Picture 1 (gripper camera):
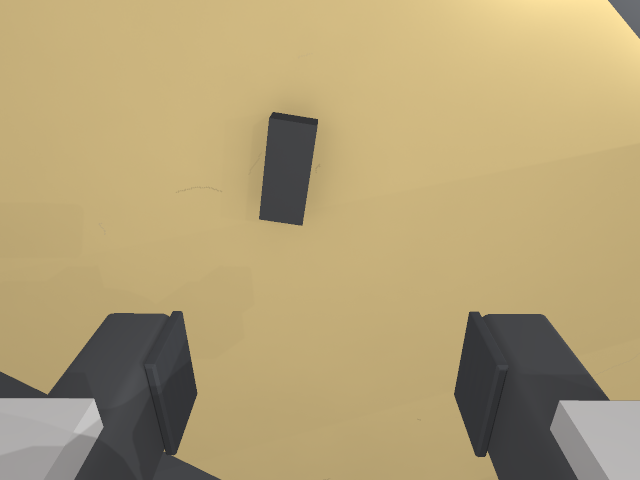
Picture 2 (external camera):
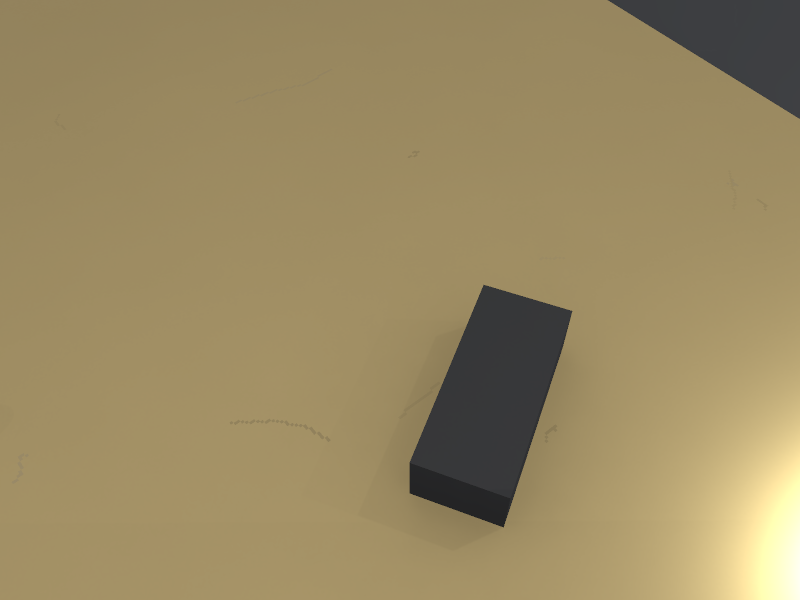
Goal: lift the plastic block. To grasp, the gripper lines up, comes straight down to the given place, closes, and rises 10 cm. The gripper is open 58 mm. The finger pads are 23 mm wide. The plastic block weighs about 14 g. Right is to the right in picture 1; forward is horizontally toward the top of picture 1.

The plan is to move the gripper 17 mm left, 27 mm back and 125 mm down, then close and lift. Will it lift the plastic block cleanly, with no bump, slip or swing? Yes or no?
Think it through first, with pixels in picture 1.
Open fingertips: (235, 226) and (348, 226)
Their height above the table: 5 mm
Way in: clear.
The fingers overlap it by 10 mm from their tips.
Width at the pads: 20 mm
Once gripped, the pads press on it head-on.
Weight: about 14 g
Center of mass: (288, 170), 23 mm horizontally from the middle of where it's gripped
The pads can hold that.
Answer: Yes

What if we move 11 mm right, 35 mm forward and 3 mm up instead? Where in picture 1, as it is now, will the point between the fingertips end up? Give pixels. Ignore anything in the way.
(392, 208)
